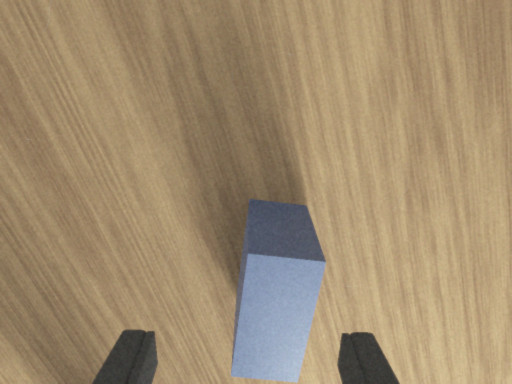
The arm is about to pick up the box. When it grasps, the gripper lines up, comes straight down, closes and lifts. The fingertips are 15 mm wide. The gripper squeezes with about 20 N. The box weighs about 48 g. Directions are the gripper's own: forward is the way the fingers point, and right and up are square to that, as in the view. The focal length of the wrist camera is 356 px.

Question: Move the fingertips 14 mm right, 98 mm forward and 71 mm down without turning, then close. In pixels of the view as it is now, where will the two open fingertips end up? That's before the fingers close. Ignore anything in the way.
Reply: (223, 313) and (315, 314)

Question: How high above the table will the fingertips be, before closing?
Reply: 18 mm

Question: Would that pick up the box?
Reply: Yes

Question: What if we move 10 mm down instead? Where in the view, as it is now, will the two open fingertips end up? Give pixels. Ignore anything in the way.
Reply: (159, 369) and (335, 371)
